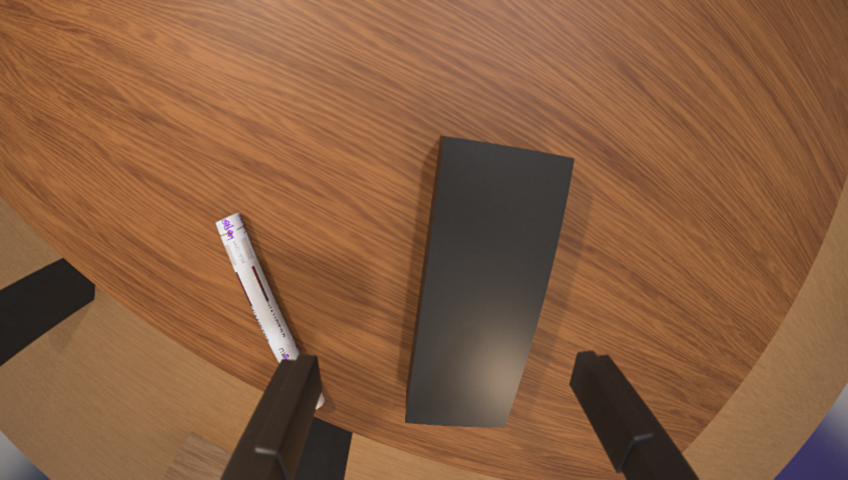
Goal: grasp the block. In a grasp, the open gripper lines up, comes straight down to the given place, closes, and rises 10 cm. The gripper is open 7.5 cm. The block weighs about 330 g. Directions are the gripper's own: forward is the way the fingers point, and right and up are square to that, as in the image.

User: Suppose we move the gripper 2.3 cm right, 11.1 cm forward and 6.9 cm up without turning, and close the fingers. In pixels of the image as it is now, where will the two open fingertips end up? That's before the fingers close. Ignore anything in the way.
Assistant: (408, 127) and (546, 133)

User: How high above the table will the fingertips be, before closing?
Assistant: 0.7 cm

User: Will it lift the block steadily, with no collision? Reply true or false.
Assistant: false

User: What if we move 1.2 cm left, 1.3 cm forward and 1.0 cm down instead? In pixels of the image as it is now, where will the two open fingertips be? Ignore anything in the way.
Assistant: (299, 371) and (521, 373)

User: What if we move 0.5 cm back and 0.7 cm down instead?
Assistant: (320, 401) and (572, 396)

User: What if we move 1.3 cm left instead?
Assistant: (280, 369) and (533, 371)

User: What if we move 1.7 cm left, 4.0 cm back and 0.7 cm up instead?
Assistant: (200, 448) and (567, 461)
